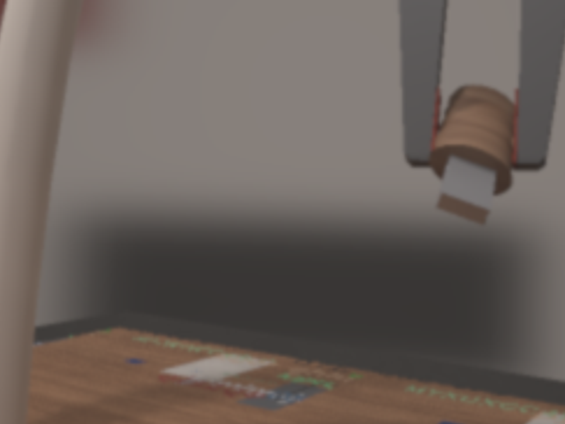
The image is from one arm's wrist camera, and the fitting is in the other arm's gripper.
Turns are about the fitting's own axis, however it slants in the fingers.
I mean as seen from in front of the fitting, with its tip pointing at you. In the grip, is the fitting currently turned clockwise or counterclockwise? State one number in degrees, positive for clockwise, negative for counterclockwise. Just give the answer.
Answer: 20

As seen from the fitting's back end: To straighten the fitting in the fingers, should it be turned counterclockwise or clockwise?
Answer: clockwise

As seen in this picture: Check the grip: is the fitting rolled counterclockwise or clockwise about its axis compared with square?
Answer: clockwise

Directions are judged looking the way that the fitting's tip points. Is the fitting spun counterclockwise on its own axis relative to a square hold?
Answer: yes
